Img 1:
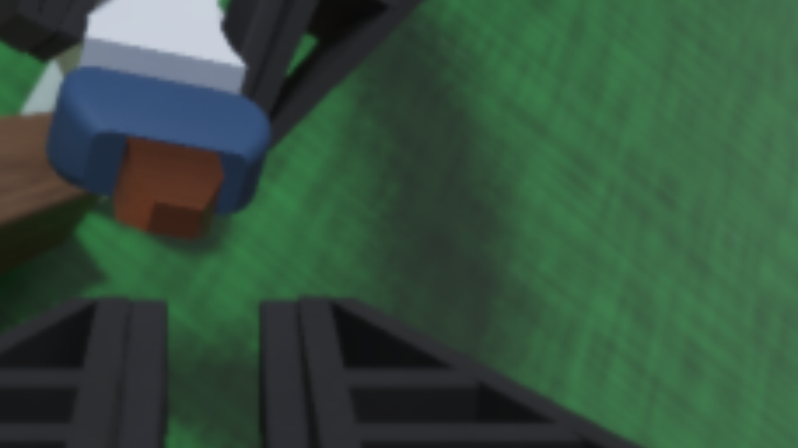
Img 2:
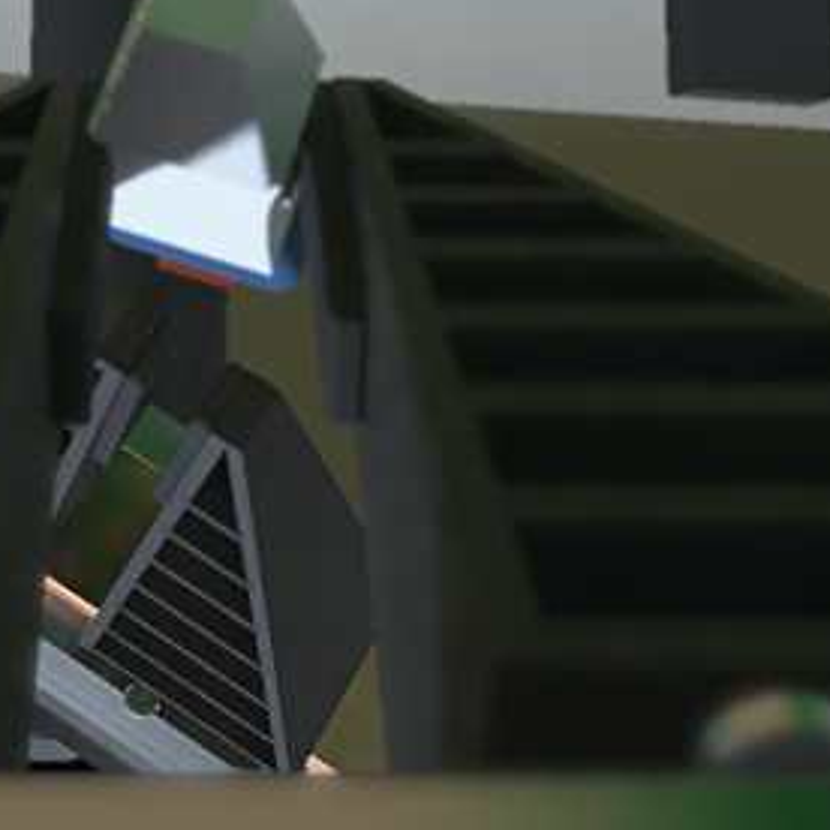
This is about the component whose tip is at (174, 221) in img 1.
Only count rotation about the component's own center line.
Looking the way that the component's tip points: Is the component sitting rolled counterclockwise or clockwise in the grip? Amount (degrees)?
18° clockwise

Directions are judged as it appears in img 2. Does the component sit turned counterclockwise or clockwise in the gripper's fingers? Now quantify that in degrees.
18° clockwise

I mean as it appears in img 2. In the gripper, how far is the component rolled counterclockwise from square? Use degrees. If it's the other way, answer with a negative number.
-18

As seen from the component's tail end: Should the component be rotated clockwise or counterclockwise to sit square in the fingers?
Counterclockwise

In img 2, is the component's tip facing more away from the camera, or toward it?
Away
